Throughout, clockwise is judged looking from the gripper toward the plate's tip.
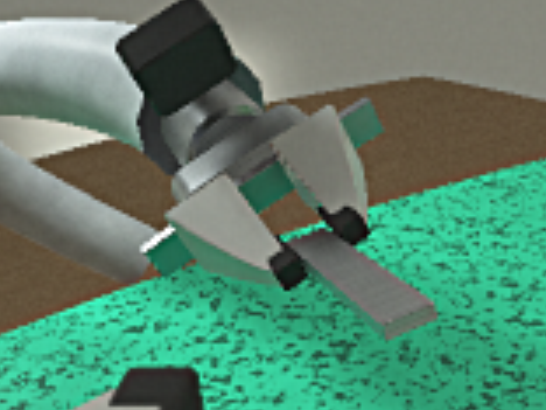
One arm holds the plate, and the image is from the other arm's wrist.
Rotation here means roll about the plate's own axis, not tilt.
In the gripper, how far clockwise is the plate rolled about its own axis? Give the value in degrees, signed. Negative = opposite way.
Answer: -14
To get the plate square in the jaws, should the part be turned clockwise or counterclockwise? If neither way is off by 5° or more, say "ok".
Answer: Clockwise
